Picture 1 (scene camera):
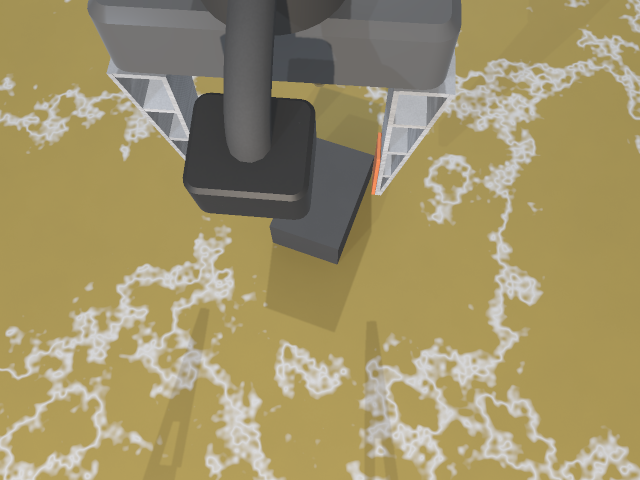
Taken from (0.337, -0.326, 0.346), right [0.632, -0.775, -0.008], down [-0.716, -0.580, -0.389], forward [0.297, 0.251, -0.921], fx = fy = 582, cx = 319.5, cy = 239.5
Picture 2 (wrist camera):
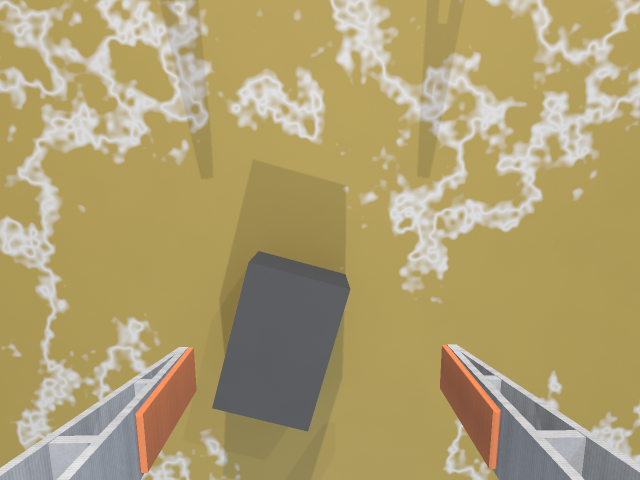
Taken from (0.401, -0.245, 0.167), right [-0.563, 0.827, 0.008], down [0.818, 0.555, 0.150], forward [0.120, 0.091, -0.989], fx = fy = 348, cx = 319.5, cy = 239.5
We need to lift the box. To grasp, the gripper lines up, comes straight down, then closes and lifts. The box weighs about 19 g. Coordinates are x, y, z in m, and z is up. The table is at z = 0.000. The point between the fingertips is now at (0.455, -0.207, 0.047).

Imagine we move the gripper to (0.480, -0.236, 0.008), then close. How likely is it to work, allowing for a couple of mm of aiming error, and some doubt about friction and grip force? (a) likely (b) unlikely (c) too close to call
c

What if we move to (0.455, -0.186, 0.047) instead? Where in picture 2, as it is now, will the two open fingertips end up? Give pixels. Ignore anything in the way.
(244, 398) and (485, 395)

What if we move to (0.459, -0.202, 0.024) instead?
(218, 354) and (425, 352)
